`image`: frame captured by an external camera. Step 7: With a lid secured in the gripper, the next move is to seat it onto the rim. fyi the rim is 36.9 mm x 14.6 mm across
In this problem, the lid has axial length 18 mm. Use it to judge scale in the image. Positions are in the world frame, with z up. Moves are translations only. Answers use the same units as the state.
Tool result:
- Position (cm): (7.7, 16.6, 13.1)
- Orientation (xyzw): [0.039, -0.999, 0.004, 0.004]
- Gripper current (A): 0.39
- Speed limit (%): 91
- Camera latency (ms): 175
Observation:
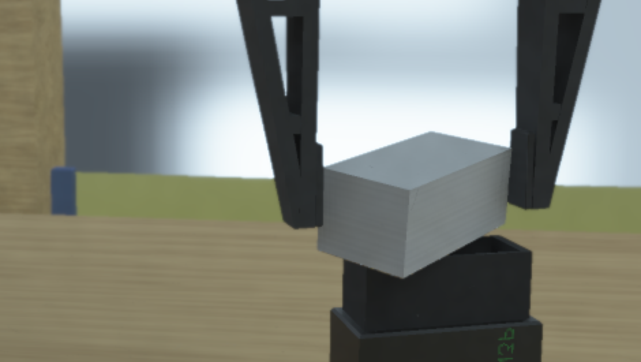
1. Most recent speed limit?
91%
